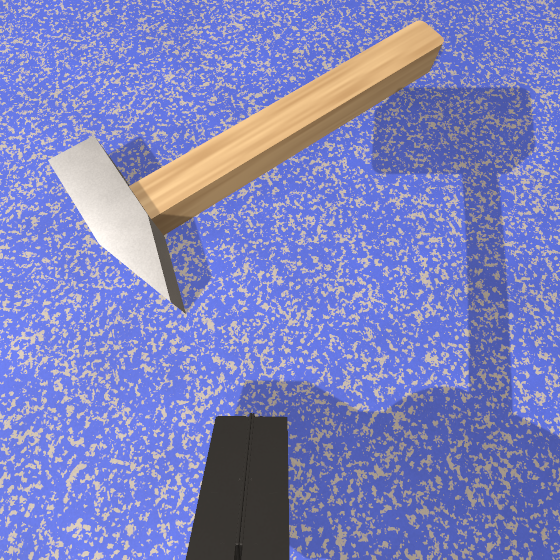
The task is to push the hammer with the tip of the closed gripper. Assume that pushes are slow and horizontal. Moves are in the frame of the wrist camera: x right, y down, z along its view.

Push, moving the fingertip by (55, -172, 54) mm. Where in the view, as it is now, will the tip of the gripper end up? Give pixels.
(365, 59)

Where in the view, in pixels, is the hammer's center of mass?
(143, 204)

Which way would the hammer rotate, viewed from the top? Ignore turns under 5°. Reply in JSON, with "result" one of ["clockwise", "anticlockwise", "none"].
{"result": "anticlockwise"}

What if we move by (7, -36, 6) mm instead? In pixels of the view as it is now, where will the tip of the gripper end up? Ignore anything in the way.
(273, 330)
